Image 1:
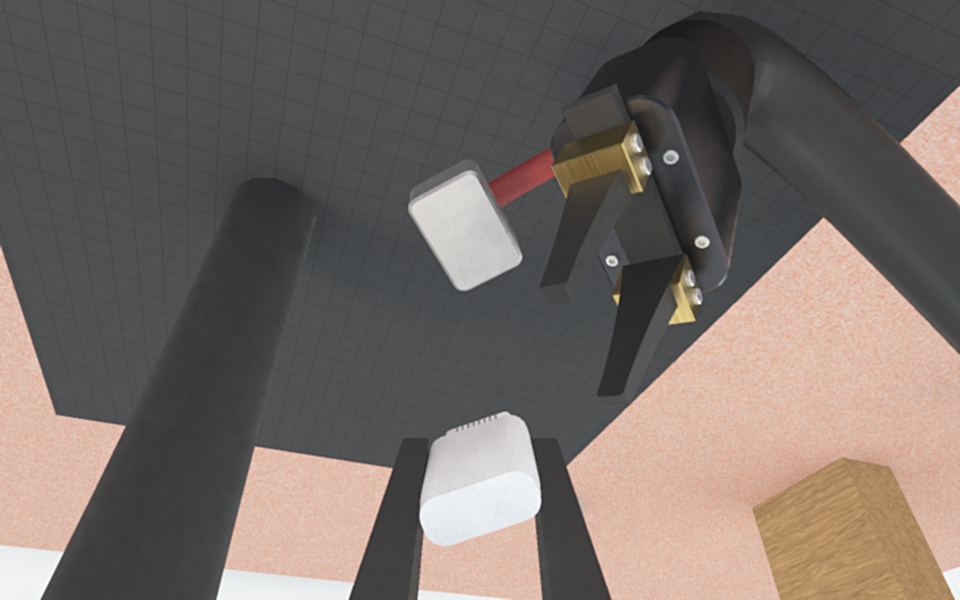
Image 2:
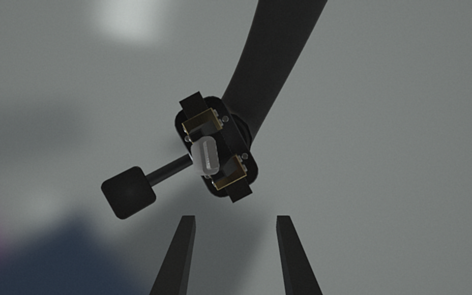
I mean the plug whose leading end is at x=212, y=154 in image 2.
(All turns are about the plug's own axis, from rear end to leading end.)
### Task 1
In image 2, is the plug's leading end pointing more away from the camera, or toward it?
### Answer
toward
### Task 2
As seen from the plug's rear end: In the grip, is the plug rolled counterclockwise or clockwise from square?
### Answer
counterclockwise
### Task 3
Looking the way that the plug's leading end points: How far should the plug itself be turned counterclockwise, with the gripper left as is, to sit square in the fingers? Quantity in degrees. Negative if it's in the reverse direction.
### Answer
-20
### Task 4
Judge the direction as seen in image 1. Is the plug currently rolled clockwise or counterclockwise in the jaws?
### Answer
counterclockwise
